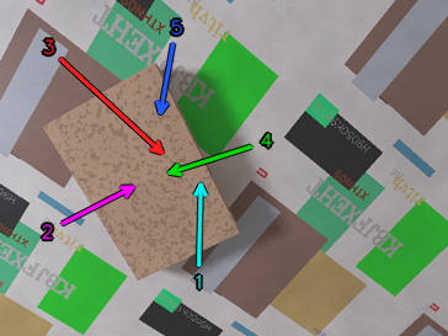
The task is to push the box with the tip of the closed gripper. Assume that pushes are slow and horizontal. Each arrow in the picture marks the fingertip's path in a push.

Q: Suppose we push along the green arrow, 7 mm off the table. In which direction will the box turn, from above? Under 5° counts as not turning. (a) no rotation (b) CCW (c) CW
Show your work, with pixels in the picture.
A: The push goes from [250, 146] to [169, 172].
In the picture, it goes mostly left.
The center of mass is at [148, 178].
The push's line passes through the center of mass.
Pushing left, through the center of mass, slides it with almost no turn.
Answer: a
